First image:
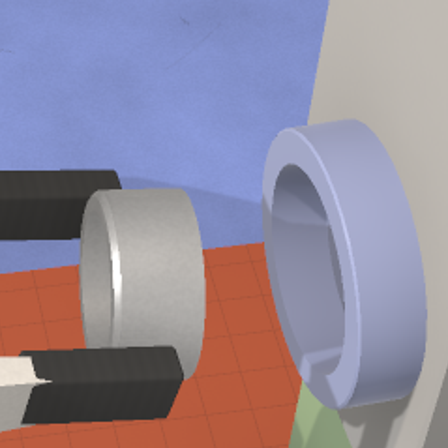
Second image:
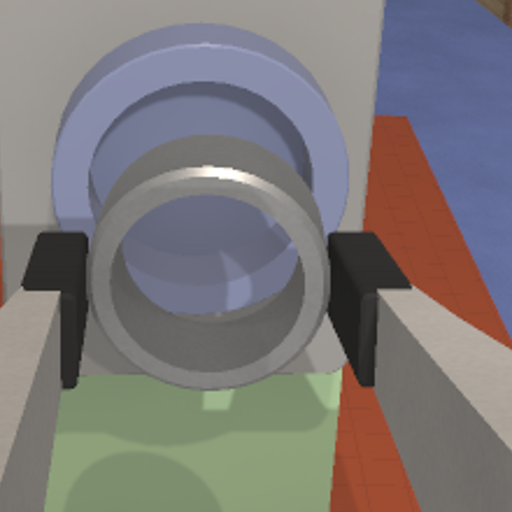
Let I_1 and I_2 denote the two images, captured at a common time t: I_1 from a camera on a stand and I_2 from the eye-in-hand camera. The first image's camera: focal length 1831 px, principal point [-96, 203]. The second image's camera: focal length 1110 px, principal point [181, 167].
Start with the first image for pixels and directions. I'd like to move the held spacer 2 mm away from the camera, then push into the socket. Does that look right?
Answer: No. Swing the held spacer's tail end 7° down in the image, pivoting on its leading end. Then make that move, and guide it straight in.
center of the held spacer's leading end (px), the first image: [181, 283]
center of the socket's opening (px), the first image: [306, 269]
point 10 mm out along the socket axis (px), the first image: [249, 278]
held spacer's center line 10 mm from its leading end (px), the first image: [122, 285]
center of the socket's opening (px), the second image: [201, 187]
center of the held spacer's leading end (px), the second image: [210, 242]
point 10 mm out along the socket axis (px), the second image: [204, 215]
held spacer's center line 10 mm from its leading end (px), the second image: [208, 271]
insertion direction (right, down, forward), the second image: [-0.04, -0.41, 0.91]
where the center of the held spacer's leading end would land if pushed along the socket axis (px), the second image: [201, 177]
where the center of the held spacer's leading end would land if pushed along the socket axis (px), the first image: [308, 262]

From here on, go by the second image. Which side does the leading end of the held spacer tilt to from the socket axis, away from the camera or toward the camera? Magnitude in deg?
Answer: away, 6°

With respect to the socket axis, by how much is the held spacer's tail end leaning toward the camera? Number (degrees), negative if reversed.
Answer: 6
